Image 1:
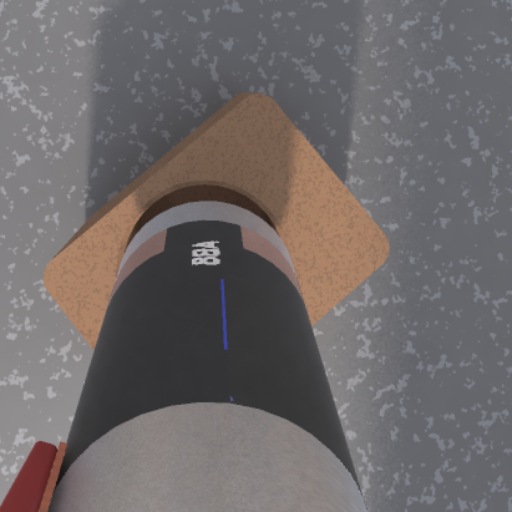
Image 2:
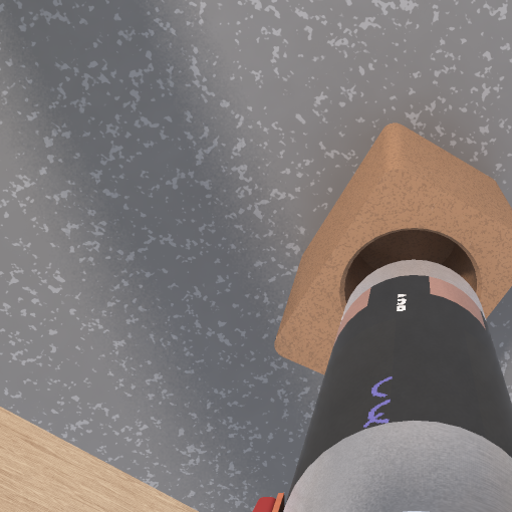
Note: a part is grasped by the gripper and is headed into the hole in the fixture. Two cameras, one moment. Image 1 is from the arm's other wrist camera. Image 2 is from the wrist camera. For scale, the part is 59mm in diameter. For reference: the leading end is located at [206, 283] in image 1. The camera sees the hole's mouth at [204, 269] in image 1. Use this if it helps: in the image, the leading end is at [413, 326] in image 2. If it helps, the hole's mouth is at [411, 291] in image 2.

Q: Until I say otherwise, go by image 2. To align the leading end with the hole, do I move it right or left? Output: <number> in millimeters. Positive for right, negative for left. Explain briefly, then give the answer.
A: Leading end at [413, 326], hole at [411, 291]
Gap along the axis ≈ 20.0 mm
Pushed straight in, it lands at [411, 295]
Its miss has a component of 0.8 px left
Scale that way ≈ 2.19 px/mm
Offset = 0.8 / 2.19 = 0.4 mm
Final answer: 0.4
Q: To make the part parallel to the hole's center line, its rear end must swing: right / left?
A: right
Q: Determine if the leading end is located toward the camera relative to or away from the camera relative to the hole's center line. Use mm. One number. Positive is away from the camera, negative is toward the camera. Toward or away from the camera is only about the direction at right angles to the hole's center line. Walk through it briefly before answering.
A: Image 2: leading end at [413, 326], hole at [411, 291]
Image 1: leading end at [206, 283], hole at [204, 269]
Let g be the gap along the axis, d the offset away from image 2's camera, and s the offset to the right in image 2
s ≈ -0.4 mm
In image 2 it looks 13.5 mm out along the axis: 0.6 g + 0.8 d = 13.5
In image 1 it looks 4.3 mm out along the axis: 0.3 g - 0.93 d - 0.22 s = 4.3
Solving: g = 20.0 mm, d = 1.9 mm
Final answer: 1.9
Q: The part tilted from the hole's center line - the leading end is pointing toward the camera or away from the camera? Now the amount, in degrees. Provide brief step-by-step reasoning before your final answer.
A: Leading end at [413, 326]
50 mm back along its center line: [413, 414]
If it were straight, that would be at [423, 439]
The difference has a component of 23.4 px toward the camera
At about 2.49 px/mm, that's 23.4 / 2.49 = 9.4 mm
Its rear end leans asin(9.4 / 50) = 11° that way, so its leading end points away from the camera
Final answer: away, 11°
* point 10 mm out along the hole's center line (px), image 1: [204, 278]
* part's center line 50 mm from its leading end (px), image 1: [206, 393]
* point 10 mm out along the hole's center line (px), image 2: [412, 306]
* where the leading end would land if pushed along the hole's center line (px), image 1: [206, 264]
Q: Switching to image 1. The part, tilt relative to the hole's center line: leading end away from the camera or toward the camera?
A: toward
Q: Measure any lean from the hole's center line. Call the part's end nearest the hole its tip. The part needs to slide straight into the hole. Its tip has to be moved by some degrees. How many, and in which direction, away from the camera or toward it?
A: 11 degrees, away from the camera.
